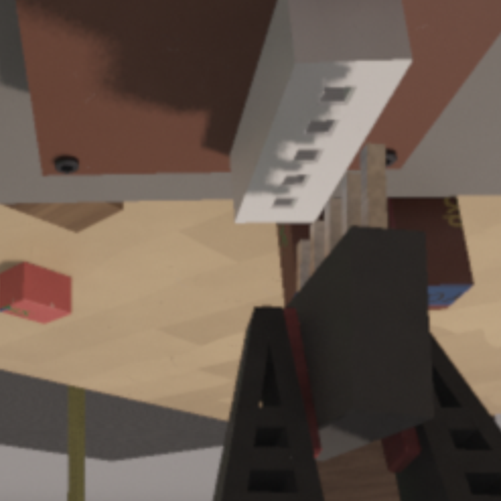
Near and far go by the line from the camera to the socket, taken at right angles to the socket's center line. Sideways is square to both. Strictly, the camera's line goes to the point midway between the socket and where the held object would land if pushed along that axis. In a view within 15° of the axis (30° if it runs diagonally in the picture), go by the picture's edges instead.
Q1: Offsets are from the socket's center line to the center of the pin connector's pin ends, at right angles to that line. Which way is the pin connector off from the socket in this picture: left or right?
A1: right
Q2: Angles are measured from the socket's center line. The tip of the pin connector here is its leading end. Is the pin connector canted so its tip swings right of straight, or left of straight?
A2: Right
